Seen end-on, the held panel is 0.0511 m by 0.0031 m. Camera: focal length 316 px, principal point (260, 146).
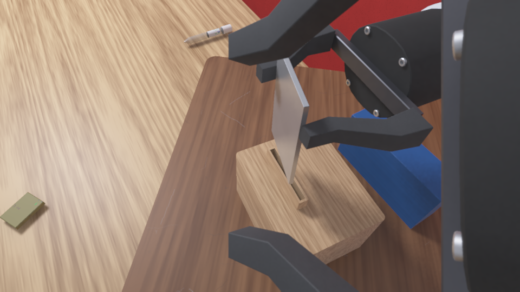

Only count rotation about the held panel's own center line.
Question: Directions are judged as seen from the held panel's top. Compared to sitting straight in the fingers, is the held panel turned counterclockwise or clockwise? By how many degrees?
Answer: Clockwise, 12 degrees
